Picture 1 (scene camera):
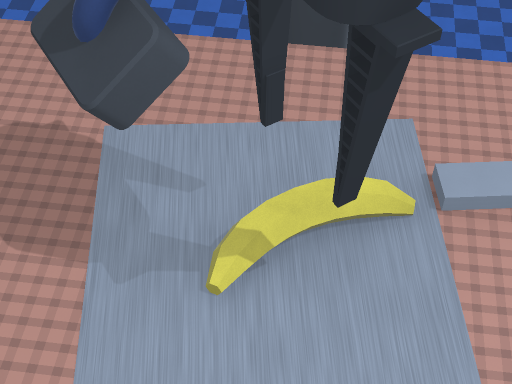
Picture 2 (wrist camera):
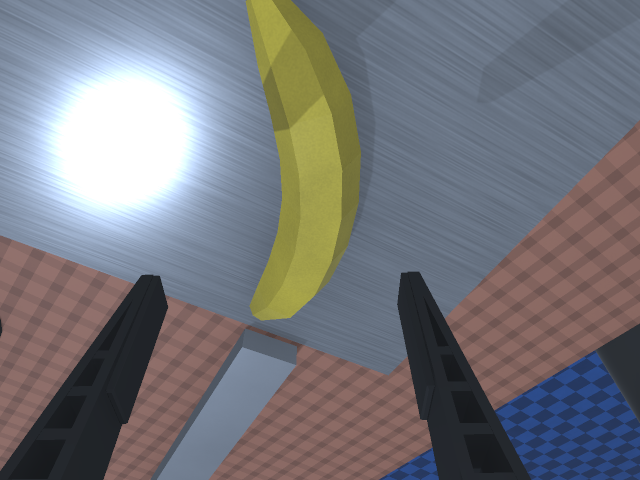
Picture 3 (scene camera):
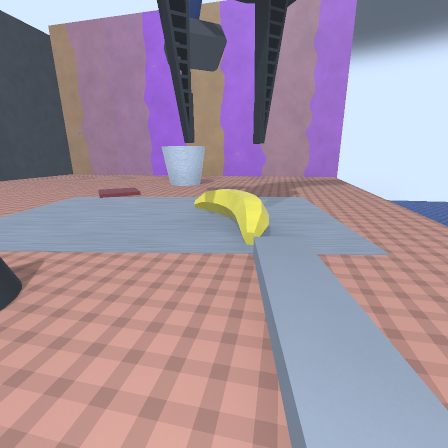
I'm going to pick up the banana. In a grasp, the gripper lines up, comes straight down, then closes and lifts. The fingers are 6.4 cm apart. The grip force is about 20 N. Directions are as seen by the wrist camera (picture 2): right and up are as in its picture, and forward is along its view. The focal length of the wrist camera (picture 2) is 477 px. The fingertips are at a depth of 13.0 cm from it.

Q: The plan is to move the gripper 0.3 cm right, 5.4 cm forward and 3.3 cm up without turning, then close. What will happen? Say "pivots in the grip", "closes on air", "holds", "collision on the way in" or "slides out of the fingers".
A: holds

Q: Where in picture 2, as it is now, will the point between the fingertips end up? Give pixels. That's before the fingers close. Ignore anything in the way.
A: (300, 190)

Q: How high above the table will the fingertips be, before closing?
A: 0.7 cm

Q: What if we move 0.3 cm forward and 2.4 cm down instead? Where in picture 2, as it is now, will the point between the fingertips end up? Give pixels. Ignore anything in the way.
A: (282, 375)

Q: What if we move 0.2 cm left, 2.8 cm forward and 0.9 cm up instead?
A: (281, 252)
